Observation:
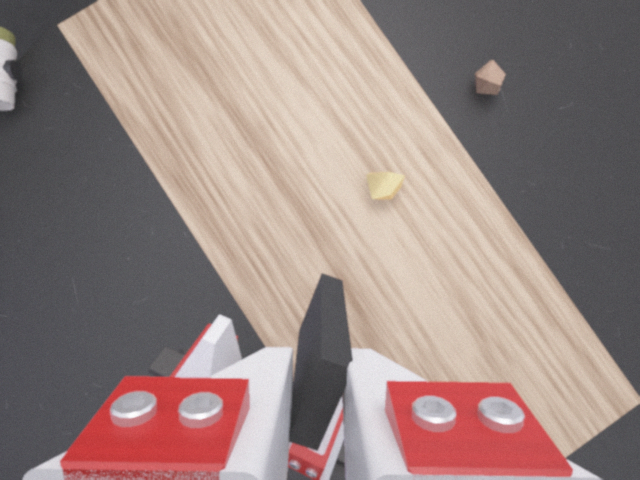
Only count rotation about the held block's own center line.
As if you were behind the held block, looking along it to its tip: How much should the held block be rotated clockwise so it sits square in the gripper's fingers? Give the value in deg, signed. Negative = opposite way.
-20
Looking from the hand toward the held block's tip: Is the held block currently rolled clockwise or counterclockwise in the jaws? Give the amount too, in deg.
Clockwise, 20°
